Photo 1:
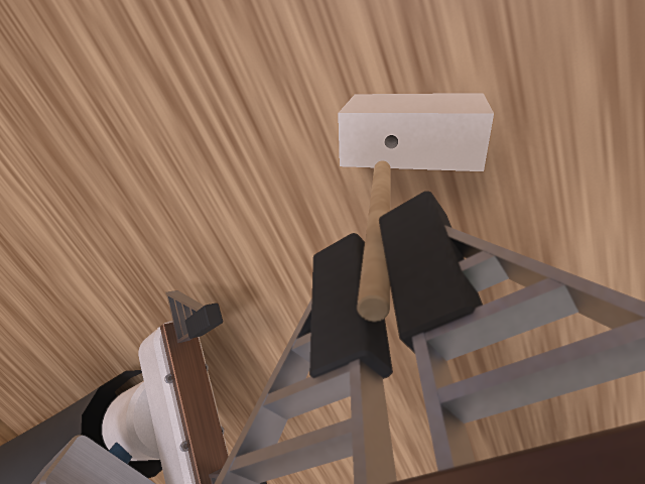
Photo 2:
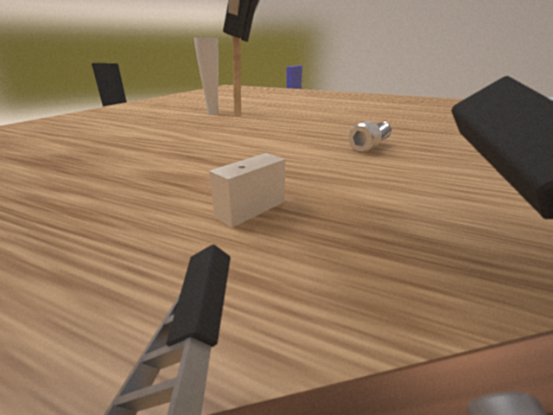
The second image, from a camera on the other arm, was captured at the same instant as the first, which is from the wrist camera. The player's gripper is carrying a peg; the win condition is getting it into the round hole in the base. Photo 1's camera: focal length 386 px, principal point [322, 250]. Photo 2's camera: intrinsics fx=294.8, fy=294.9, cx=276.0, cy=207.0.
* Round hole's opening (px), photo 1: [391, 141]
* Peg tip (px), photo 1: [382, 168]
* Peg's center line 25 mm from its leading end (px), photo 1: [380, 204]
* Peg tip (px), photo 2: [237, 116]
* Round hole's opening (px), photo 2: [241, 167]
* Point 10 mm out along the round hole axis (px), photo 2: [241, 151]
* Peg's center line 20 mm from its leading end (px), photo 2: [237, 79]
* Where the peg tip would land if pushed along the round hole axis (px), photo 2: [240, 166]
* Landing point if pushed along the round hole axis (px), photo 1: [392, 136]
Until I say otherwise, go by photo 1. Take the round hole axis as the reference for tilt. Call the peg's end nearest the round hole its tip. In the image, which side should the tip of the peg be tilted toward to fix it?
Right
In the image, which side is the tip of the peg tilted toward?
Left
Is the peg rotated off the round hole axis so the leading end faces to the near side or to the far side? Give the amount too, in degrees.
4 deg to the far side
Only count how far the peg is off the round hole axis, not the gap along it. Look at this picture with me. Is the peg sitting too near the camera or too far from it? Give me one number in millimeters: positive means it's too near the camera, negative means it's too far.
+1.9 mm
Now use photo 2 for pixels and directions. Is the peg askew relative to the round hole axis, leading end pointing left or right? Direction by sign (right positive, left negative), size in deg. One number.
-3
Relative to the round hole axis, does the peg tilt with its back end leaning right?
Yes
